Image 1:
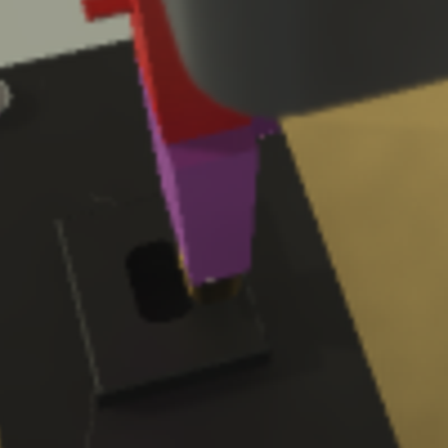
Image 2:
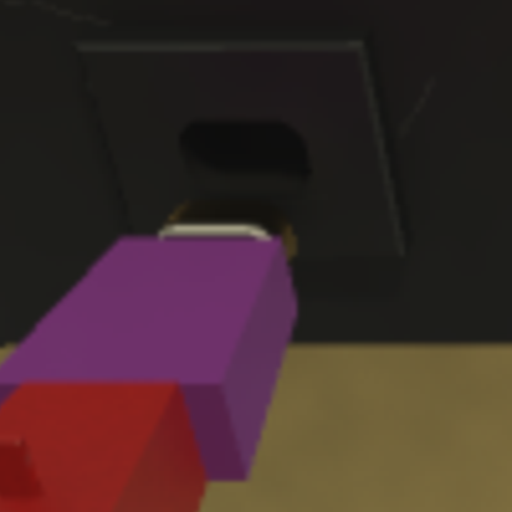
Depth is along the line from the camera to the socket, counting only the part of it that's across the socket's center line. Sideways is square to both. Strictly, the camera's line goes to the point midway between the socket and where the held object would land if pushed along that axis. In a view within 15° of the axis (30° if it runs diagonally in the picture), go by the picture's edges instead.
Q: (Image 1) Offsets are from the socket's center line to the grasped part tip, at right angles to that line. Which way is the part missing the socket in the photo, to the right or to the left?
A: It's missing it to the right.
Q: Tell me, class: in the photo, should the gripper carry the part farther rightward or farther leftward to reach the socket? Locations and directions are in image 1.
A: It should carry it farther leftward.
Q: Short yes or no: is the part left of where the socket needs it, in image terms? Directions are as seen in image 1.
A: No
